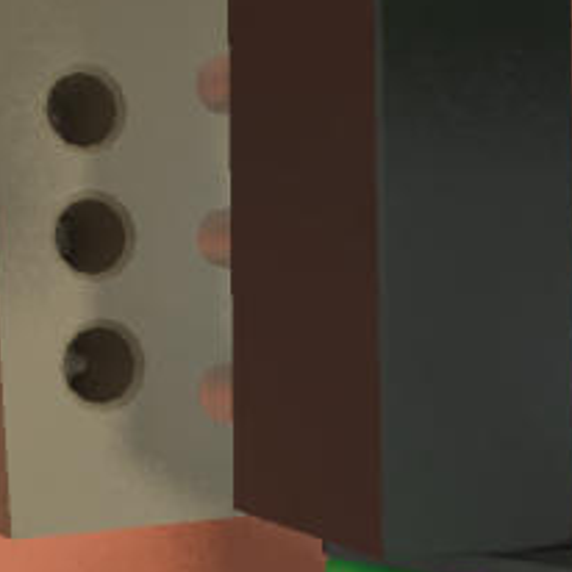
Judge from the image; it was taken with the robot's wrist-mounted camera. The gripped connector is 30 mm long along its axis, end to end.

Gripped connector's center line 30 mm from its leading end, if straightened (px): (487,190)
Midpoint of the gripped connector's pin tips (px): (224,238)
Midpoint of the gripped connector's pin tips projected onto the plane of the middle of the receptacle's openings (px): (115,258)
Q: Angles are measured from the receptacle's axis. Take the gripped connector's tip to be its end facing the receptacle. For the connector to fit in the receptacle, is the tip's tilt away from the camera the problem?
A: Yes
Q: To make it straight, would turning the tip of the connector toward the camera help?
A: Yes
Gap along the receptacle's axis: 2.08 cm
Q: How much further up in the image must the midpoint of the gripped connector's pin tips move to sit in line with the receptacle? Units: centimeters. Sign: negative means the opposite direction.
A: 0.25
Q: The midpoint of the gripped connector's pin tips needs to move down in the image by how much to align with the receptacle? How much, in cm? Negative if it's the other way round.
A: -0.25
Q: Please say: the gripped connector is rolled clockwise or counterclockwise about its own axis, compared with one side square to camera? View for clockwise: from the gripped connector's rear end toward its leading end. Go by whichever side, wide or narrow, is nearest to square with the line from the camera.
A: Clockwise
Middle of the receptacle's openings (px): (93,235)
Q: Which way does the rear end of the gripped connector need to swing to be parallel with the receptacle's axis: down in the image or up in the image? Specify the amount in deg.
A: Up, 3 deg
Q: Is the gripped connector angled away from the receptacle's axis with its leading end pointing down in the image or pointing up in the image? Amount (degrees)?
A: Up, 3 deg
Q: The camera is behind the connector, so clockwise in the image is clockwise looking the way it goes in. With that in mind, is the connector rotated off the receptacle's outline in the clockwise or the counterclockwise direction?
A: It's rotated off in the clockwise direction.
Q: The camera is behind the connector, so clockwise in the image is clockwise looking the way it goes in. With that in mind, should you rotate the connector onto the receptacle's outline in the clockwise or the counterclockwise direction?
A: Rotate it in the counterclockwise direction.
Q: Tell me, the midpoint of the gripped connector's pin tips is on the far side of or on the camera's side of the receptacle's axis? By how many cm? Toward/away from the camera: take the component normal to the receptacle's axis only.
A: Far side, 0.17 cm
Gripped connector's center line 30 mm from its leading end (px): (481,220)
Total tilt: 3 deg
